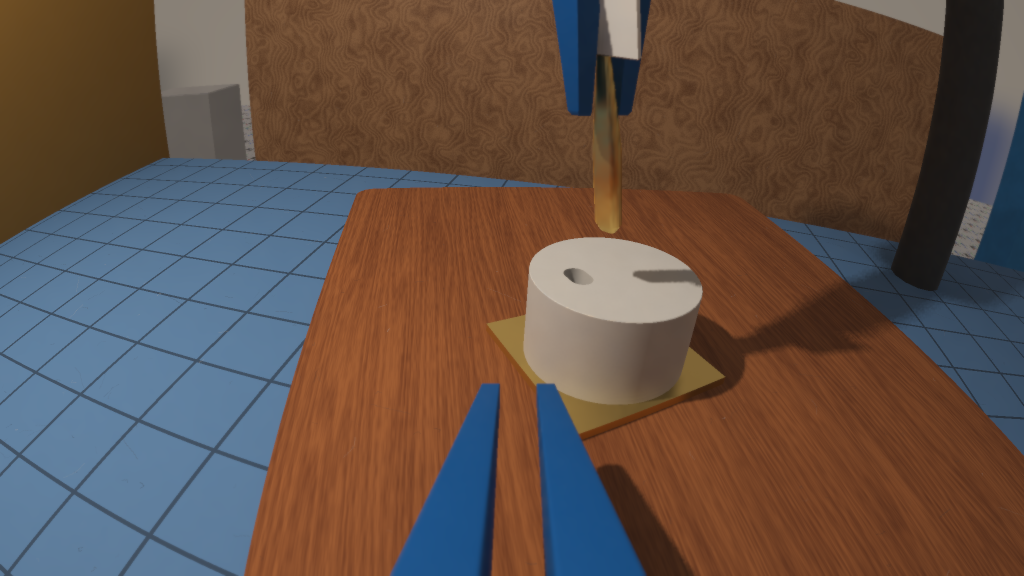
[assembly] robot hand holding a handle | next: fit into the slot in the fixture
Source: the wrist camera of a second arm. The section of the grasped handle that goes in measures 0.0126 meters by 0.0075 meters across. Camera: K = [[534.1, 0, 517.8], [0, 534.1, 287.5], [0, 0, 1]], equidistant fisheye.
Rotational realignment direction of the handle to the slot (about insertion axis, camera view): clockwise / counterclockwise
clockwise

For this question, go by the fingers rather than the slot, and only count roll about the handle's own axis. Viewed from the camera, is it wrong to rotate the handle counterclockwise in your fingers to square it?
Yes

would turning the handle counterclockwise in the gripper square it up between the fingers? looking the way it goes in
no

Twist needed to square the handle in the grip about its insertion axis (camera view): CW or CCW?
CW

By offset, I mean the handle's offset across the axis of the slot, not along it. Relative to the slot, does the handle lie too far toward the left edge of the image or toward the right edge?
It lies too far toward the right edge.

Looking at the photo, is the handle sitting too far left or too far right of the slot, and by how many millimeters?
Too far right, 10.7 mm

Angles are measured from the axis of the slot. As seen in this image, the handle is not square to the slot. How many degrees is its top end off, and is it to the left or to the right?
7.3 degrees, to the left

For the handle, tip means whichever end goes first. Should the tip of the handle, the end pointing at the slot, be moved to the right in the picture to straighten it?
No

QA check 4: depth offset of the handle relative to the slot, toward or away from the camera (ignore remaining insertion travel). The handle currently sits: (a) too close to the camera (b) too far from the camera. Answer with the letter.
a

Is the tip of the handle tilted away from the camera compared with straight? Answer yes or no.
yes
